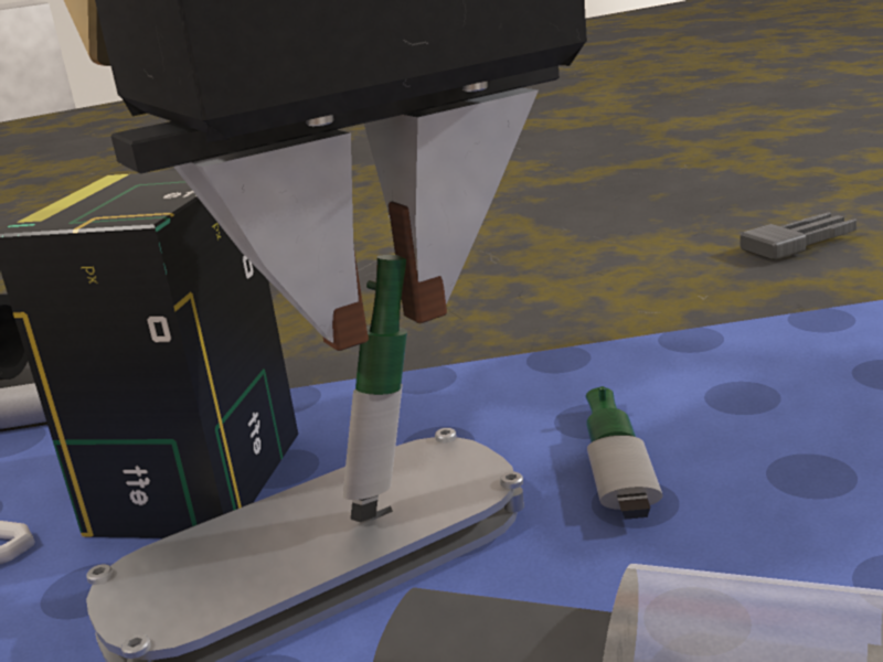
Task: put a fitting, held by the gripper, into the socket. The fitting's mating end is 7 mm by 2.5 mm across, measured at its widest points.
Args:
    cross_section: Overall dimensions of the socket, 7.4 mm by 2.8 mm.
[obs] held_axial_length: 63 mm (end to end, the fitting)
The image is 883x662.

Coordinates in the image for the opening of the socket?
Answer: (380, 513)
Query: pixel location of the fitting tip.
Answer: (364, 517)
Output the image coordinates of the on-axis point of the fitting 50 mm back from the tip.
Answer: (386, 313)
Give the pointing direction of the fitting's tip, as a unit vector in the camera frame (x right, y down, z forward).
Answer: [-0.12, 0.96, 0.24]
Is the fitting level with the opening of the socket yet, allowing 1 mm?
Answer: Yes
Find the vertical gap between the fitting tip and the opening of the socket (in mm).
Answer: 0.9 mm
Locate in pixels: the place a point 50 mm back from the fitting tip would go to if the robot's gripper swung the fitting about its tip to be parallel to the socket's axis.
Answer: (330, 324)
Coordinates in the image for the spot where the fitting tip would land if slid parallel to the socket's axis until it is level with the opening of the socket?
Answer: (364, 521)
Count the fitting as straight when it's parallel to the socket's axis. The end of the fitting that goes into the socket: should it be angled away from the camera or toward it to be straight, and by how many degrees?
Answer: Away from the camera, 6.6°
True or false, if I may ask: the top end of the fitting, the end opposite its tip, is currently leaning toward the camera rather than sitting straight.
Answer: False
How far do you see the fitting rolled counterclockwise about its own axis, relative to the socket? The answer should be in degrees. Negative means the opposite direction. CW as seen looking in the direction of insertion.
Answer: 18.5
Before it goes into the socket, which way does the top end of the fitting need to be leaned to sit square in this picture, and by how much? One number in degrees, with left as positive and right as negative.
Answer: 14.6°
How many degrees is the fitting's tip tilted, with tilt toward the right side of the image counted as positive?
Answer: -14.6°
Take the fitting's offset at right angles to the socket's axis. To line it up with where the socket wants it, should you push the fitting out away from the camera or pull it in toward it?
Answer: Push out
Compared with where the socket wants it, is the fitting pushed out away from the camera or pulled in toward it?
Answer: Pulled in
